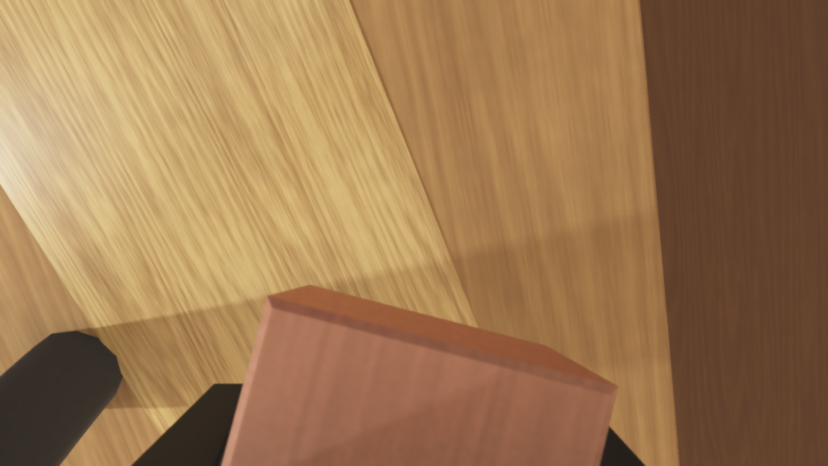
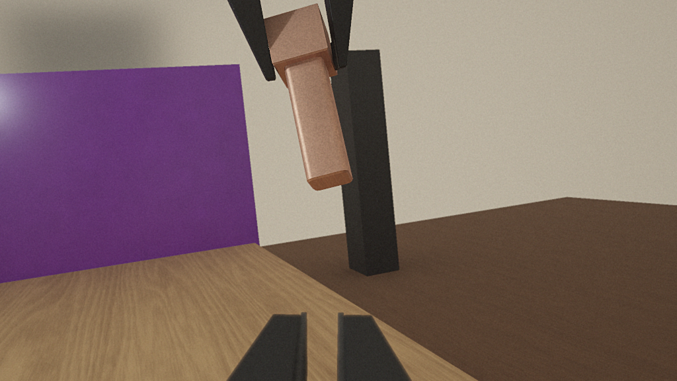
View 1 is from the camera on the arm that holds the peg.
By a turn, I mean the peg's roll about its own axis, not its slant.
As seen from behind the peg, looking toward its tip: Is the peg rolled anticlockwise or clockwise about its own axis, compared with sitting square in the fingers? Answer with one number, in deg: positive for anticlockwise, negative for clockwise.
-14
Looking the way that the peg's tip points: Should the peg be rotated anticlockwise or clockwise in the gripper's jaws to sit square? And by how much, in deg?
anticlockwise, 14°
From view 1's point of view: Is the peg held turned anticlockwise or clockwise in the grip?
clockwise
